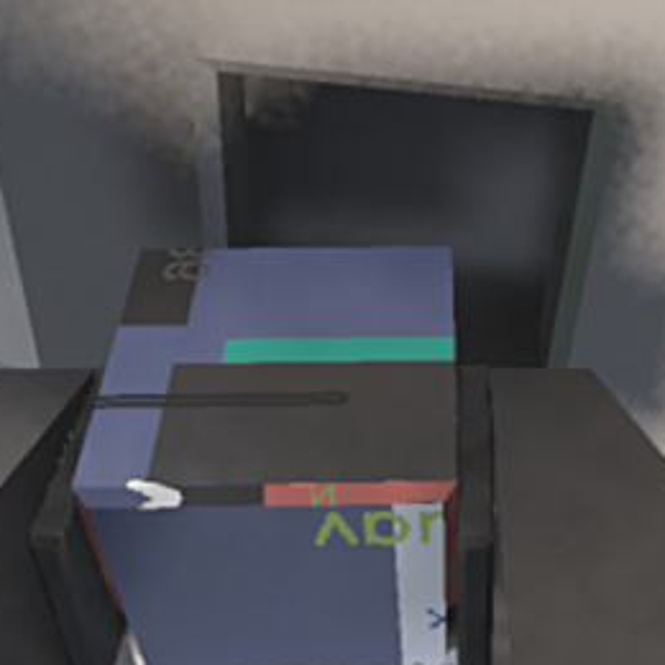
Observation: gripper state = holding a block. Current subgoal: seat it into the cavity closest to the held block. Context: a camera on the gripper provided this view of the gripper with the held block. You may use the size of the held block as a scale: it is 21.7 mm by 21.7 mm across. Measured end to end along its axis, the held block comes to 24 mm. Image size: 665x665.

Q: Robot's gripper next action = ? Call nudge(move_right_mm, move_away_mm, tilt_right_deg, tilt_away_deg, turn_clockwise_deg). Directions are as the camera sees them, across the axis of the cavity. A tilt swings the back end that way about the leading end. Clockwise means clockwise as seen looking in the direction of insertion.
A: nudge(5.1, -5.6, -3, -2, 5)
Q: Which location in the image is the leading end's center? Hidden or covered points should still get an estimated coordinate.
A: [312, 360]
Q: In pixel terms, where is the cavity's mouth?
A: [395, 264]
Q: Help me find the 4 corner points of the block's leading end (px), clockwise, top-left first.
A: [157, 252], [439, 249], [442, 450], [204, 453]
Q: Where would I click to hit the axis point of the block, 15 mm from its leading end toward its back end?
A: [297, 502]
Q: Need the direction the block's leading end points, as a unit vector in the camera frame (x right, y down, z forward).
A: [-0.02, -0.74, 0.67]
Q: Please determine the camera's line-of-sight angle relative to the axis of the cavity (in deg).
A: 33.1
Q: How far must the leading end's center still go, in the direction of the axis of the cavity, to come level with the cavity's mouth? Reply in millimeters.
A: 7 mm
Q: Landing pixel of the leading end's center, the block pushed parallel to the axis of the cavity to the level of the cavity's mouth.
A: [322, 310]
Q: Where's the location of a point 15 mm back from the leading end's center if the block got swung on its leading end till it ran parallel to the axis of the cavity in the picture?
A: [284, 495]
